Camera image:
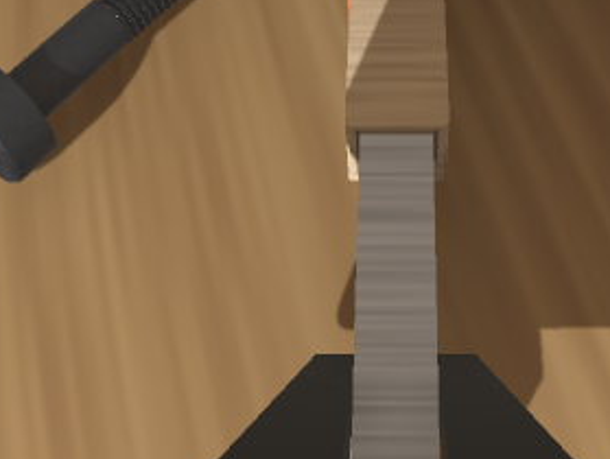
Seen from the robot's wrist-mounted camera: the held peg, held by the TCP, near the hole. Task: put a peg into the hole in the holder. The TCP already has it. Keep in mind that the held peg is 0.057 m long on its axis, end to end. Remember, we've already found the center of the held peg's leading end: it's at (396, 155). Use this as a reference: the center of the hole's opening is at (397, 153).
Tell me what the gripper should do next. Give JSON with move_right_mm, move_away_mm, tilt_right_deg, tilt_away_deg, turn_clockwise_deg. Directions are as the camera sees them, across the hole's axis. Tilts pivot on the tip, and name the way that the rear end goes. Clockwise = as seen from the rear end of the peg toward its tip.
{"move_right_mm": 0.1, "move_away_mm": -0.1, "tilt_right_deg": 0, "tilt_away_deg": 0, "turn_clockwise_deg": 0}
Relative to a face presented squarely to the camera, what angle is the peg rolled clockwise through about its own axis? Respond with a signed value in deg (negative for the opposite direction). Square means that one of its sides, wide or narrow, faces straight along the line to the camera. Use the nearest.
-0.1
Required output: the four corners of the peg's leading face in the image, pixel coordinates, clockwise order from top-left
(359, 134), (432, 134), (430, 175), (362, 175)
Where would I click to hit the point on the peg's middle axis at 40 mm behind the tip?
(395, 424)
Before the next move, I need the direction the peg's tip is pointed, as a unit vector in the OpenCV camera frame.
[0.00, -0.83, 0.55]
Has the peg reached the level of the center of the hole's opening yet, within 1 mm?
yes
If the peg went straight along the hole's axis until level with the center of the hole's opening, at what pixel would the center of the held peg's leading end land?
(396, 154)
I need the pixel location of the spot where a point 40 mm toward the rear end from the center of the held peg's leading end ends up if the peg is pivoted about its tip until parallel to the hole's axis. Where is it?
(396, 424)
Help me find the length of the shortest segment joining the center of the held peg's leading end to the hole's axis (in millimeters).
0.2 mm
